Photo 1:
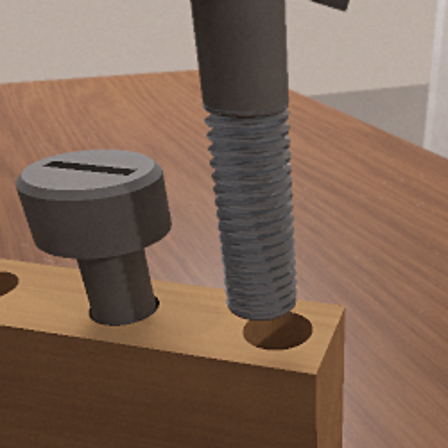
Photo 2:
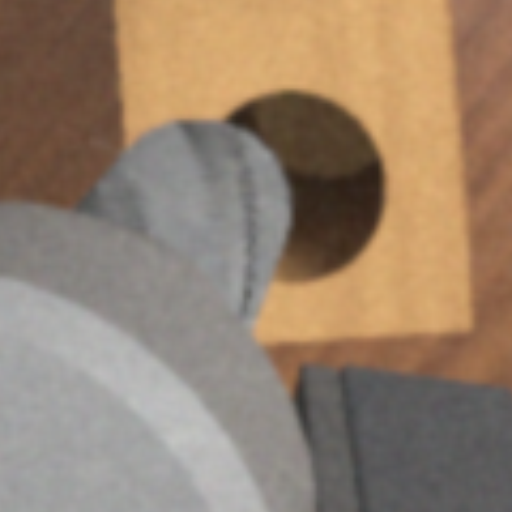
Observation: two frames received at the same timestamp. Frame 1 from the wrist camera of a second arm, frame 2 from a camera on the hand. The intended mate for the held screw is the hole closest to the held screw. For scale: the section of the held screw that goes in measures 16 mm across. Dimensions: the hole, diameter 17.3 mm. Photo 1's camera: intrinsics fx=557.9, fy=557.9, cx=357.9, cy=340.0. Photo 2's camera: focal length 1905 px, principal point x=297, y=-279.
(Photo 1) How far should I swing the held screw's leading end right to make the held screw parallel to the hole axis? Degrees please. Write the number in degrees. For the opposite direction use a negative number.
0.0

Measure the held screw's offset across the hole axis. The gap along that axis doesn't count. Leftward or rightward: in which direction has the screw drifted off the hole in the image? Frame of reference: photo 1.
Leftward

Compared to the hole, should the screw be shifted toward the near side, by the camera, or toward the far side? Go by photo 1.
Toward the far side, 6.1 mm.

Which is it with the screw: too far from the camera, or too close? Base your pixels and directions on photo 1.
Too close to the camera, 6.1 mm.
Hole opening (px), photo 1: x=278, y=329
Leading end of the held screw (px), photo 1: x=262, y=303
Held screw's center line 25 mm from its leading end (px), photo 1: x=253, y=197
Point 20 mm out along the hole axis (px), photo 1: x=273, y=257
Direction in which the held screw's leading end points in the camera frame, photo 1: [-0.03, 0.81, 0.58]
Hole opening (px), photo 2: x=291, y=186
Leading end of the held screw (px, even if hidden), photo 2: x=198, y=209
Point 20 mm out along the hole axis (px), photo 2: x=270, y=235
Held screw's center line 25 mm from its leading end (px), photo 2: x=152, y=281
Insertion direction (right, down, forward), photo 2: [0.08, 0.05, 1.00]
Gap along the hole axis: 11.6 mm
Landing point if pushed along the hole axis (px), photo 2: x=215, y=182
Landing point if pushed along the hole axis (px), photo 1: x=265, y=344
